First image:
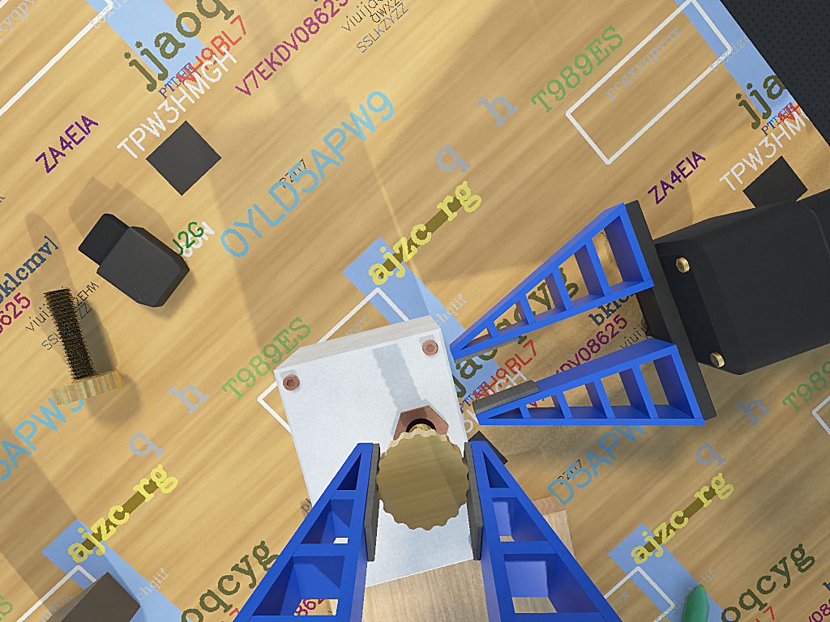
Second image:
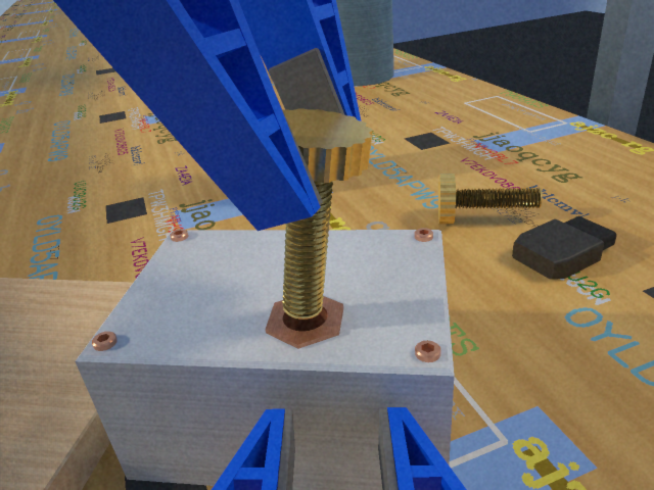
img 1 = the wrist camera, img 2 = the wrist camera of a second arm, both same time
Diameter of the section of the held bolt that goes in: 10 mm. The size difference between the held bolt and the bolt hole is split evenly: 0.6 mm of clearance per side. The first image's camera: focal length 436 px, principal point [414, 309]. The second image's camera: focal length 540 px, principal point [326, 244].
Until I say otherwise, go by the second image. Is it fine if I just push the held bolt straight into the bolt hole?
No. Swing the held bolt's rear end 9 degrees left, pivoting on its tip. Then guide it straight in.
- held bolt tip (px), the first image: [421, 437]
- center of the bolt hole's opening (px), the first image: [421, 433]
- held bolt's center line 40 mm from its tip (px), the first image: [422, 474]
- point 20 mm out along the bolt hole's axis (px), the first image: [425, 456]
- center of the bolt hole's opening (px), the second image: [305, 316]
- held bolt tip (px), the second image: [302, 307]
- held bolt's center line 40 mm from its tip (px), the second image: [311, 155]
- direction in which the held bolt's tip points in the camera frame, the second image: [-0.07, 0.85, 0.52]
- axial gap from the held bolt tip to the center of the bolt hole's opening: 2.7 mm
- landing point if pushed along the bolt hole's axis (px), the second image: [303, 316]
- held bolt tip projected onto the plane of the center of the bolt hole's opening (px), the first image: [421, 434]
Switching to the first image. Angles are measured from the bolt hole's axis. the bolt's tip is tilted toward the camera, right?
no
